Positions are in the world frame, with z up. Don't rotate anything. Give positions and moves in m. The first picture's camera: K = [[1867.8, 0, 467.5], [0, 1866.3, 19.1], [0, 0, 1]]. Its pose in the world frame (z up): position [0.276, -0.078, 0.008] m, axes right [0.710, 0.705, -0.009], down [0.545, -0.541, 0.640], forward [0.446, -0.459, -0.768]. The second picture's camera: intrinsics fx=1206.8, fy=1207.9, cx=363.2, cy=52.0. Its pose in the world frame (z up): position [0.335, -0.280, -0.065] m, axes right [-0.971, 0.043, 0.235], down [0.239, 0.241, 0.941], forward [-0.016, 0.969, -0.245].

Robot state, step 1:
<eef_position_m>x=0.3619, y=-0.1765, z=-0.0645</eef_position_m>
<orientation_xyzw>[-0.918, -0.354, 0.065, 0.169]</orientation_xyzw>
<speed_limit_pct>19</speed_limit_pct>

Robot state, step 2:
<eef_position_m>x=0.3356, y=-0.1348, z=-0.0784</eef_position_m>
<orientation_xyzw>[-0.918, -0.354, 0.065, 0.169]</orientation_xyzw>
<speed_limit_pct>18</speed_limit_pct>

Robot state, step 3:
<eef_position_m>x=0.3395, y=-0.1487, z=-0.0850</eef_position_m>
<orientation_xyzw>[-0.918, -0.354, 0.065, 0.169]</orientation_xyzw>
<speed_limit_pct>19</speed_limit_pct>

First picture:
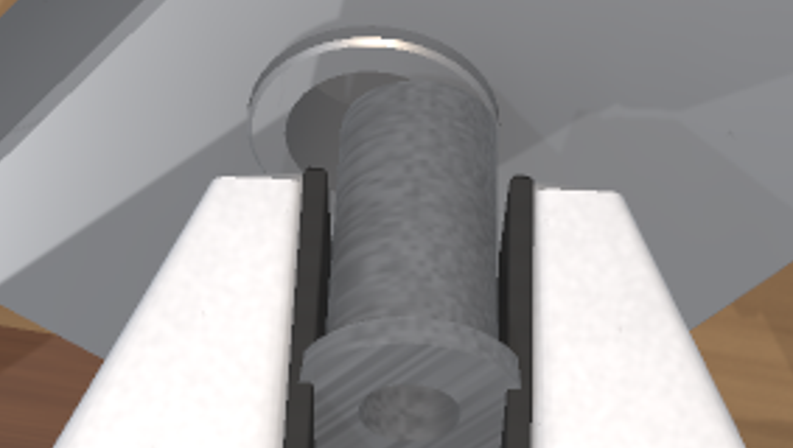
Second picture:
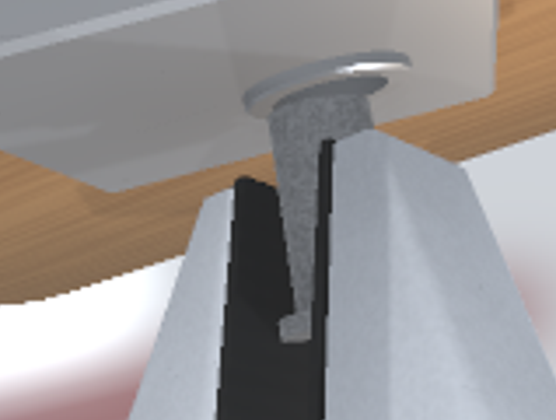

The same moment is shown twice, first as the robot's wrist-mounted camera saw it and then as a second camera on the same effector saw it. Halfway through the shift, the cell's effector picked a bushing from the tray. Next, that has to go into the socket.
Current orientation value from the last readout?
[-0.918, -0.354, 0.065, 0.169]

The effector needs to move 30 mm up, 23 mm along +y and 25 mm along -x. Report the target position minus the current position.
x=-0.0250, y=0.0230, z=0.0300

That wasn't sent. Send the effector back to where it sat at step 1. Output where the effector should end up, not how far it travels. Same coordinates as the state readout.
x=0.3619, y=-0.1765, z=-0.0645
